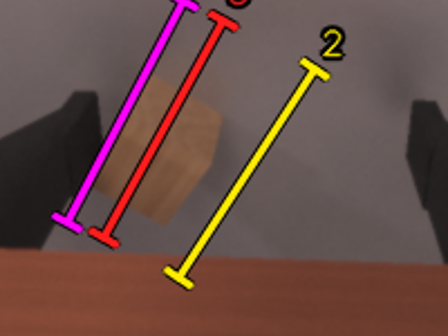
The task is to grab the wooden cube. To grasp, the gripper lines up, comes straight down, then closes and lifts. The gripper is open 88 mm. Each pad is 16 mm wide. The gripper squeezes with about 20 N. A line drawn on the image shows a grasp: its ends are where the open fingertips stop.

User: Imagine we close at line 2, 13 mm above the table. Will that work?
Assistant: No
